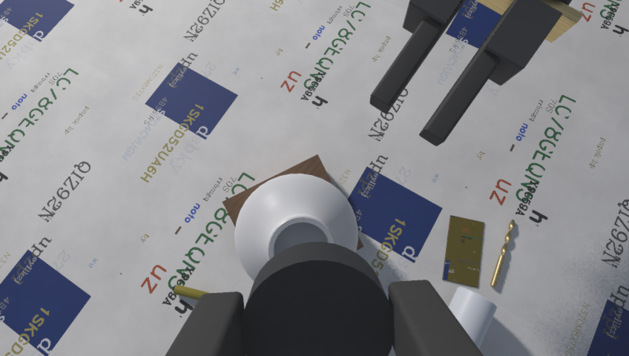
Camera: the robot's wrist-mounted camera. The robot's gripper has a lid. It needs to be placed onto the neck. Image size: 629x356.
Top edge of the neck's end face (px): [302, 217]
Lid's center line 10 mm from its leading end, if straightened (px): [320, 318]
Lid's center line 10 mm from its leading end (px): [317, 324]
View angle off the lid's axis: 32°
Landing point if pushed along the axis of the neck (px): [302, 256]
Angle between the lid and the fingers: 0°

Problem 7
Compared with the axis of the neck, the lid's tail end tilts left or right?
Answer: Left
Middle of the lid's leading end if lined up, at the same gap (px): [315, 296]

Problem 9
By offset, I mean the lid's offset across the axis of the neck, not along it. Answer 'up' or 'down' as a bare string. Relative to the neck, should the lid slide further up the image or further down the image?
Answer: up

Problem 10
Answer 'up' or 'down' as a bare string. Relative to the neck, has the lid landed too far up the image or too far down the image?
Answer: down
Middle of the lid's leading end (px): [316, 305]

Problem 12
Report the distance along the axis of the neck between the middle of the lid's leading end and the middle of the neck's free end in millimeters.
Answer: Can't tell exactly when looking along the axis: about 63 to 82 mm. A side view would settle it.

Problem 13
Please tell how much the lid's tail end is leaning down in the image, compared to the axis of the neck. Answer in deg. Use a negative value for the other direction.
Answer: +11

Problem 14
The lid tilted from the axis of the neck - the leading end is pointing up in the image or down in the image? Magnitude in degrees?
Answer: Up, 11°
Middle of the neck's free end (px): [302, 250]
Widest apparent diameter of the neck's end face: 68 px
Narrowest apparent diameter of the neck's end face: 66 px
